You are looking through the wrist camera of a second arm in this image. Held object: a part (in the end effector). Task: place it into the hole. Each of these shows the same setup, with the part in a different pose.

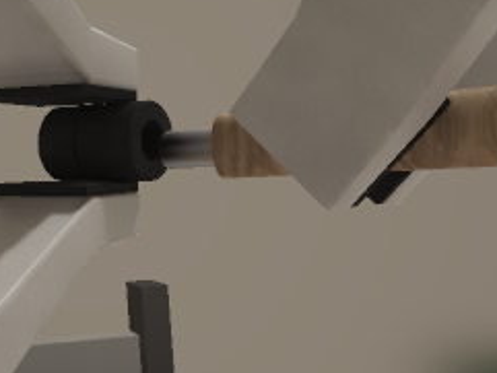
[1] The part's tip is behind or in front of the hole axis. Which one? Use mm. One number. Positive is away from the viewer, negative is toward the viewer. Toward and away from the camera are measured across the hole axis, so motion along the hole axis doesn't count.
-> 1.4
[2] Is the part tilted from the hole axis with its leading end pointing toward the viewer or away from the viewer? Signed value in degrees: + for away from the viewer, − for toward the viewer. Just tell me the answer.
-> 2
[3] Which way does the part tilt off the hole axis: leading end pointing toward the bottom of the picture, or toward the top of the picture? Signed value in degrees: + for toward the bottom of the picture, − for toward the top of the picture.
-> 2
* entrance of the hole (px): (153, 140)

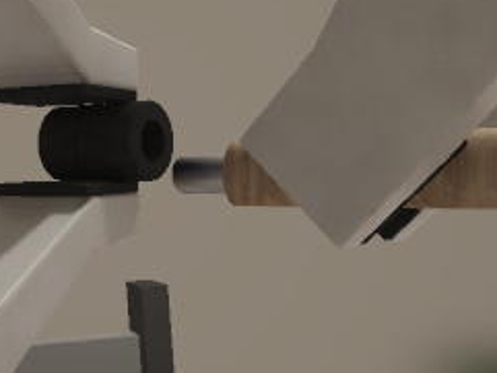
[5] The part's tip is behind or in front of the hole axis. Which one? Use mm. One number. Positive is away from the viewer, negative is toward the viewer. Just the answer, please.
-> 3.0
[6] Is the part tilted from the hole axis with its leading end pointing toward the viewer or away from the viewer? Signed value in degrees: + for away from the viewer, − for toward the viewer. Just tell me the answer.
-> 6
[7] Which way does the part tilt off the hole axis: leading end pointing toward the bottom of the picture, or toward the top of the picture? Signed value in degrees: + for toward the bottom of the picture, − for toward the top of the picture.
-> 1
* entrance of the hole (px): (153, 140)

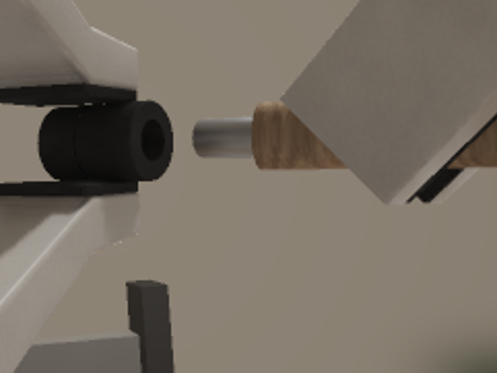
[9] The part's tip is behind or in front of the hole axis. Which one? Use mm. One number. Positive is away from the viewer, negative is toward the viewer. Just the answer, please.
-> 0.0
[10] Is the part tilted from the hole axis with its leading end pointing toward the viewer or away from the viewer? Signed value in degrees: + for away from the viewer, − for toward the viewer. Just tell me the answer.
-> 0
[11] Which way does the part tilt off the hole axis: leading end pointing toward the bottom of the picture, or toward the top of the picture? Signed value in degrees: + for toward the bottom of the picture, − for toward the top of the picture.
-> 0
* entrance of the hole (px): (153, 140)

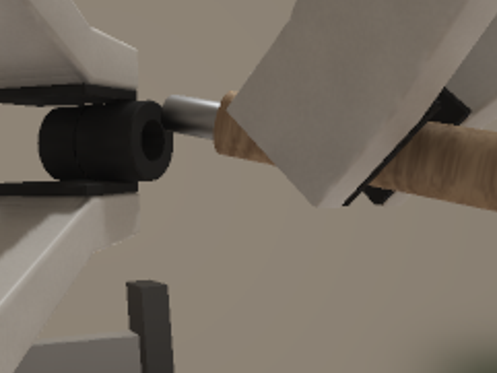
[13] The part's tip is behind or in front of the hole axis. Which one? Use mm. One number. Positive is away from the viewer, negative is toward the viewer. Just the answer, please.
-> 2.6
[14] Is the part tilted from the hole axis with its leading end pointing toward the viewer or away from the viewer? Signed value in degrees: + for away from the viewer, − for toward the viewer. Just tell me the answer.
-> 0
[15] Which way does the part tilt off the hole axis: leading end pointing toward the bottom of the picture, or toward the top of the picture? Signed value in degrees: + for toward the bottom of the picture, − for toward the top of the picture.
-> -12
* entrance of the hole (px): (153, 140)

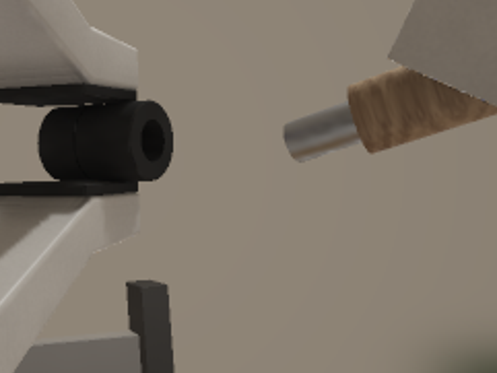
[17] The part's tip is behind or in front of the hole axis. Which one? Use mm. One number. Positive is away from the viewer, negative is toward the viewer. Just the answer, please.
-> -0.1
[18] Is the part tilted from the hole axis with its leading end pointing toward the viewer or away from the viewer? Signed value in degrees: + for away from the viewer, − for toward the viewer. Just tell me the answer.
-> -4
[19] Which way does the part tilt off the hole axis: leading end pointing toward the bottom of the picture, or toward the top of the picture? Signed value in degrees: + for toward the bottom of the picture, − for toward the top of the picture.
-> 17
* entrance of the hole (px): (153, 140)

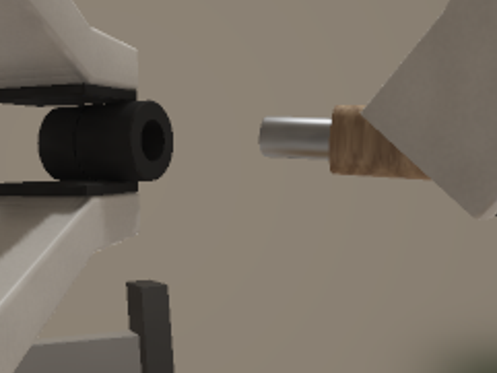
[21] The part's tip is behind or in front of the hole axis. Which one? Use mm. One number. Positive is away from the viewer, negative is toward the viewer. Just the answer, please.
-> 1.4
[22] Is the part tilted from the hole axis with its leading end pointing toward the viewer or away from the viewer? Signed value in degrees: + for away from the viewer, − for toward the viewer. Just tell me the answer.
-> -9
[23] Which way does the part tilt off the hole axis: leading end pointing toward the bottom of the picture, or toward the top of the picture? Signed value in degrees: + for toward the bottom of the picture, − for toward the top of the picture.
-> -5
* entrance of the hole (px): (153, 140)

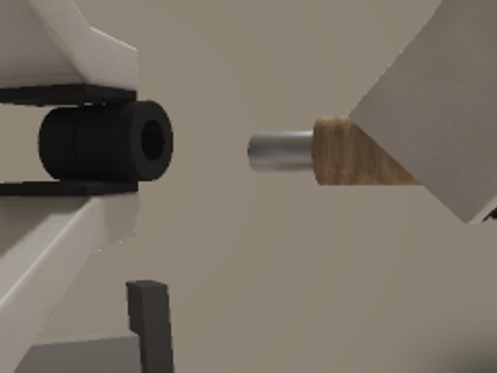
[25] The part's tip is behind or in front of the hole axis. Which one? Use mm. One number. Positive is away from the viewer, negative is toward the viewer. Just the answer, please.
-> 2.8
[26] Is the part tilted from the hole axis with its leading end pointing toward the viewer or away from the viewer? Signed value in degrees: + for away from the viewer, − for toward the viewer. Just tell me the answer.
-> 0
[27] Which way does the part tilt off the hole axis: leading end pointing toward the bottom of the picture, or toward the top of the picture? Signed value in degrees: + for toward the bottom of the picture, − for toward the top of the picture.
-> 0
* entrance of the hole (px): (153, 140)

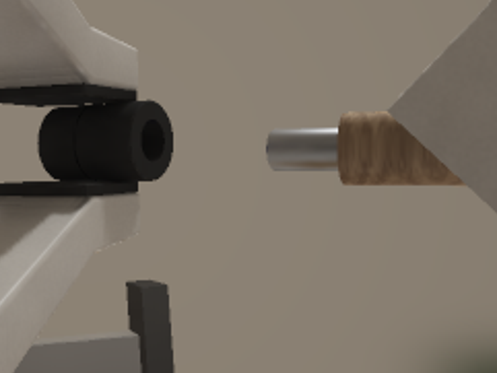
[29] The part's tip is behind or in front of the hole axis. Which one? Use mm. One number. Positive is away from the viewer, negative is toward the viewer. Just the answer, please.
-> -1.3
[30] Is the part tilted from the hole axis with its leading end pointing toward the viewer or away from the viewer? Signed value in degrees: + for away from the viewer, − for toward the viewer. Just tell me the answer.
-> -5
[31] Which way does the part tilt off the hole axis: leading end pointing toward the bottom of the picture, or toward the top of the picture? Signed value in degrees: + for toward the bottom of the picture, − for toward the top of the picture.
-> -1
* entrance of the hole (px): (153, 140)
